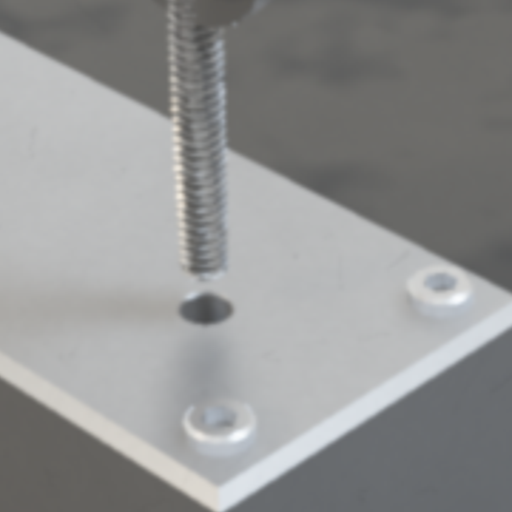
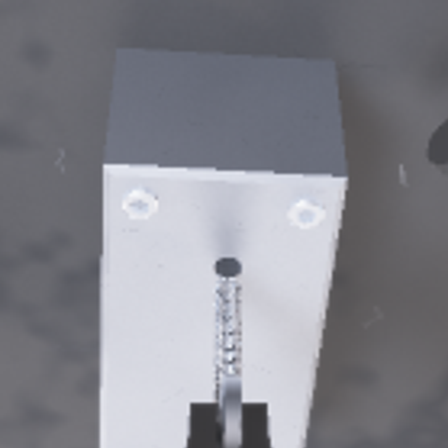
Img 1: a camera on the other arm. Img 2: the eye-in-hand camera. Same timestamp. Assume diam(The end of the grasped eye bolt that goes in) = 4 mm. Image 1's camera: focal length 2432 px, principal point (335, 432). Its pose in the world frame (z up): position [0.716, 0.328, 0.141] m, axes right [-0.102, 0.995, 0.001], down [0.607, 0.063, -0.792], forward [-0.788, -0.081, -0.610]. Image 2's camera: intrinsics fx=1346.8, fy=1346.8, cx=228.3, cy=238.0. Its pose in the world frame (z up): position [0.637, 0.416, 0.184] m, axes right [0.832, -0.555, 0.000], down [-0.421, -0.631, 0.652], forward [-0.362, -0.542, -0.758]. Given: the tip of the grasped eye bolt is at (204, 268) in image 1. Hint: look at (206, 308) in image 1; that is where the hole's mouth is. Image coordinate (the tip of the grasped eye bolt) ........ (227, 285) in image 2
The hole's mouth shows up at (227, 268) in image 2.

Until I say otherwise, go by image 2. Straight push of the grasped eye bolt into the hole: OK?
Yes. It's lined up and straight, so push it straight in.

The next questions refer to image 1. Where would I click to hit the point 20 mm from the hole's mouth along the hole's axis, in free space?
(197, 84)

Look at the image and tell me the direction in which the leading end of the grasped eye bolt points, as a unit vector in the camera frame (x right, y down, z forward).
[0.00, 0.79, 0.61]

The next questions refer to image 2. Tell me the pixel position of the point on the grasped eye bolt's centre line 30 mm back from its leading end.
(227, 438)

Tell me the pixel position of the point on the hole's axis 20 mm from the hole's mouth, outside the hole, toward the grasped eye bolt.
(227, 363)

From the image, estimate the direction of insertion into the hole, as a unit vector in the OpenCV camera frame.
[0.00, -0.65, 0.76]

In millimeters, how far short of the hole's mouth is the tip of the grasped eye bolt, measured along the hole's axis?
4 mm

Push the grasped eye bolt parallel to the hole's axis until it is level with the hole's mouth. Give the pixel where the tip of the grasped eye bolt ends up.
(227, 268)

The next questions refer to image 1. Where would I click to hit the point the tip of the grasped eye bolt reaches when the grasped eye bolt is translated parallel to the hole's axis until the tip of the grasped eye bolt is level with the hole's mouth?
(206, 308)
